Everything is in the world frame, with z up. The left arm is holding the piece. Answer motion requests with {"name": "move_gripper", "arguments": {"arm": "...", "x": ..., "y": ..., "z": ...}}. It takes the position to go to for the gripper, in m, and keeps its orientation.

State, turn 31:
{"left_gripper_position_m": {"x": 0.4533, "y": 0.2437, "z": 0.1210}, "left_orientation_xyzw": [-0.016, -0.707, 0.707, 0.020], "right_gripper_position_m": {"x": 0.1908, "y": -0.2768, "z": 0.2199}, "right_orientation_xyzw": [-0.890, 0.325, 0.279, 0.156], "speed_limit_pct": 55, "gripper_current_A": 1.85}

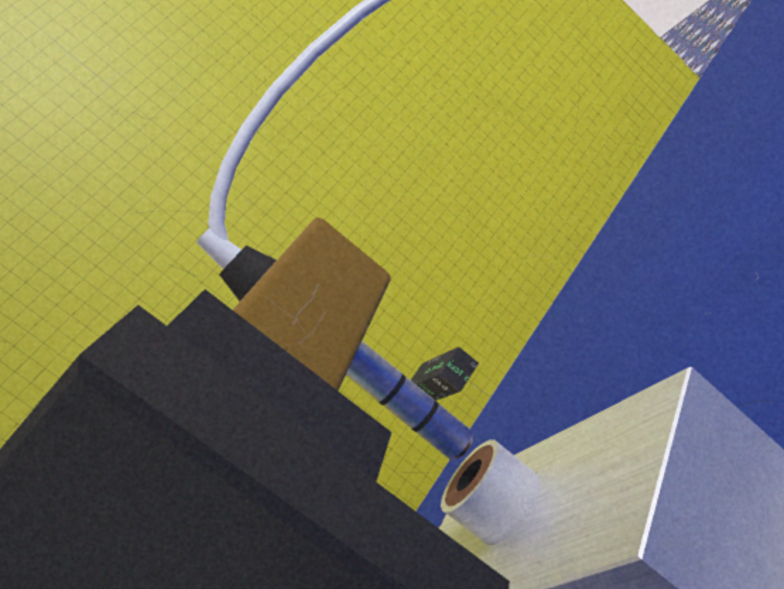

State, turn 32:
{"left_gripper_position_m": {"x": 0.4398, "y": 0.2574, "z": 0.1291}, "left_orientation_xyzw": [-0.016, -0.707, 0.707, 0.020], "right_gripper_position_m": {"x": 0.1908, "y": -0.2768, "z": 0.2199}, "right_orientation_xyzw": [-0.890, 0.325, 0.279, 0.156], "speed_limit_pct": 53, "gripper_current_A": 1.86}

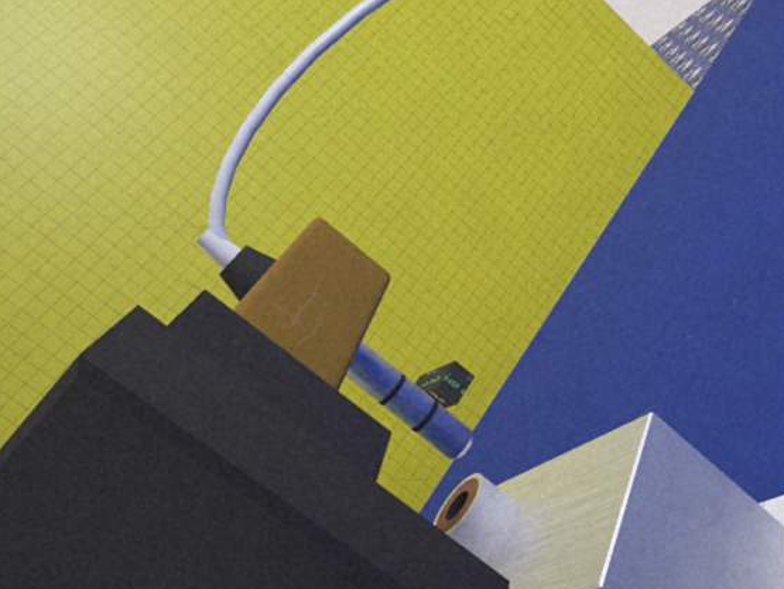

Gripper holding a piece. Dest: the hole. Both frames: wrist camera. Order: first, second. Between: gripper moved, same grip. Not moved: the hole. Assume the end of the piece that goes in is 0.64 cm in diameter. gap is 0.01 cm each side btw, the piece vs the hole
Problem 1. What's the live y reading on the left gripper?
0.2574 m
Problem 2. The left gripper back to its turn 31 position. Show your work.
Now at {"x": 0.4398, "y": 0.2574, "z": 0.1291}
Move by {"x": 0.0135, "y": -0.0137, "z": -0.0081}
x: 0.4398 + 0.0135 = 0.4533
y: 0.2574 - 0.0137 = 0.2437
z: 0.1291 - 0.0081 = 0.1210
Final answer: {"name": "move_gripper", "arguments": {"arm": "left", "x": 0.4533, "y": 0.2437, "z": 0.1210}}
